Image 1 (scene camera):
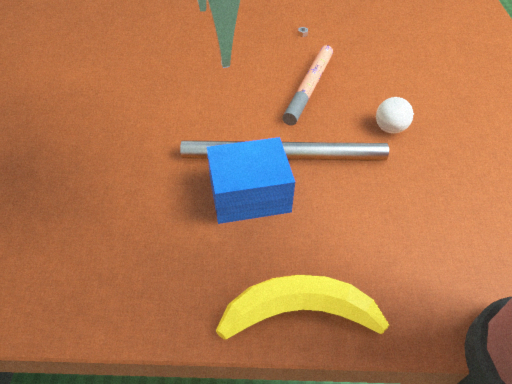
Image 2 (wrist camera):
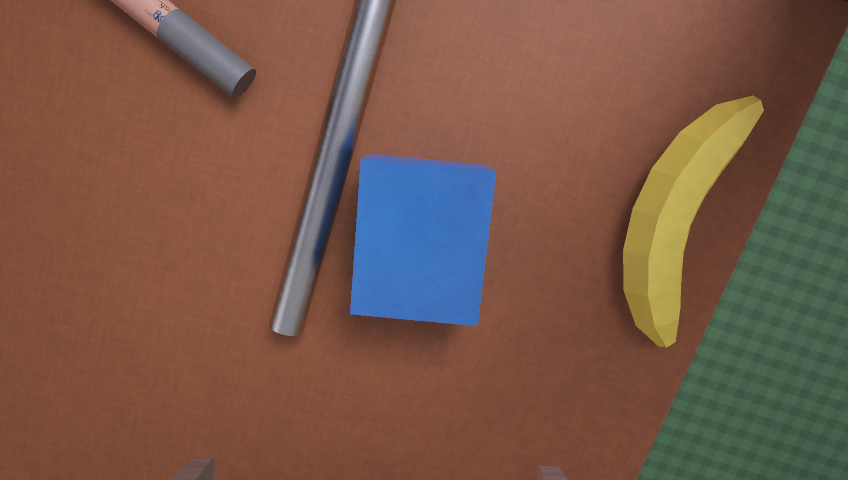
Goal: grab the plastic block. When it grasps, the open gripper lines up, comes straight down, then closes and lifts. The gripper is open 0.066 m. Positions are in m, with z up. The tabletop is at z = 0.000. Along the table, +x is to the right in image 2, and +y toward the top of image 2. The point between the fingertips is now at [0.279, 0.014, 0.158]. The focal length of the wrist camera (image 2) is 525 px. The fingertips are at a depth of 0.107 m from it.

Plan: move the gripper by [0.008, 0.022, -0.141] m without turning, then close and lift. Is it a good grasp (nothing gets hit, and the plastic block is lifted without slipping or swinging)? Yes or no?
Yes

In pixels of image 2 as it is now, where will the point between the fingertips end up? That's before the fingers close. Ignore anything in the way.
[425, 233]

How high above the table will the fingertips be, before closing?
0.017 m
